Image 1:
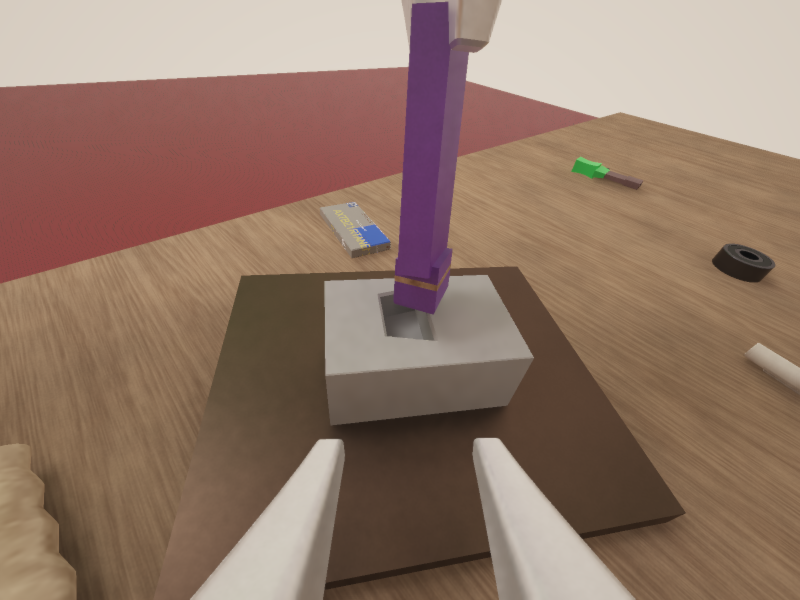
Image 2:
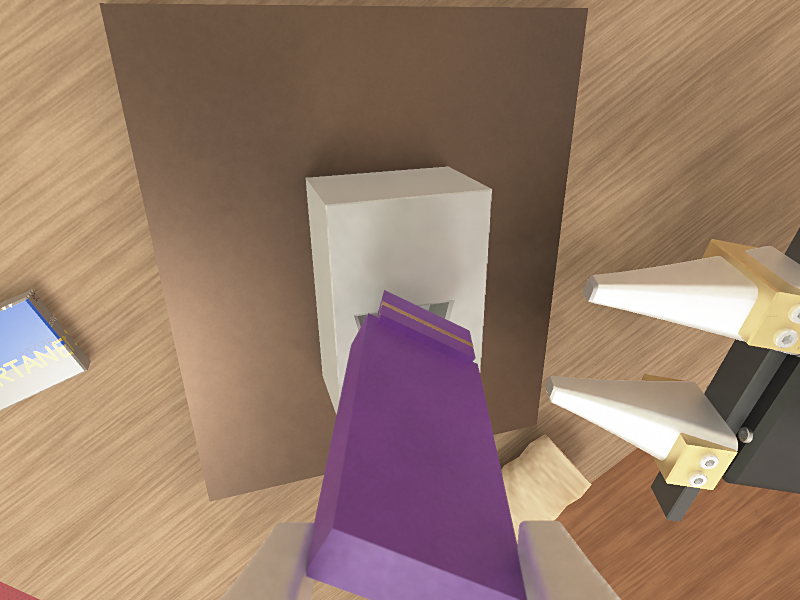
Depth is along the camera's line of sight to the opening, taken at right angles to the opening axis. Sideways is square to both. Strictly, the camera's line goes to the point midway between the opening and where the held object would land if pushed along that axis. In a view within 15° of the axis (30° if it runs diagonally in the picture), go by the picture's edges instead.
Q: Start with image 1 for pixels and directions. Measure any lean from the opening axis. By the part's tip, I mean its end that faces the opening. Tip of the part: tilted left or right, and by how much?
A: Right by 4°

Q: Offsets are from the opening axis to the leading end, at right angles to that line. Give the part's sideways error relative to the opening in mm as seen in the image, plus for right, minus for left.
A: +5 mm

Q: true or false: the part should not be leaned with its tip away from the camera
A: false

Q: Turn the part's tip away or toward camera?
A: away

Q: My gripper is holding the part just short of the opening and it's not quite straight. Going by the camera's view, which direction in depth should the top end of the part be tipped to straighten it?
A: Toward the camera

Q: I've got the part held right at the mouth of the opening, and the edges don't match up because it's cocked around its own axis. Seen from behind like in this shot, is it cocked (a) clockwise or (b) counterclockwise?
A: a

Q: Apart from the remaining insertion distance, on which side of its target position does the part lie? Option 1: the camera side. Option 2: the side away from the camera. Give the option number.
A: 2

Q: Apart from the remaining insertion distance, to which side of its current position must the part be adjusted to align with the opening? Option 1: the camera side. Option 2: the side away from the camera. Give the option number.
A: 1

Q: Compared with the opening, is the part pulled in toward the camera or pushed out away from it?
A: Pushed out
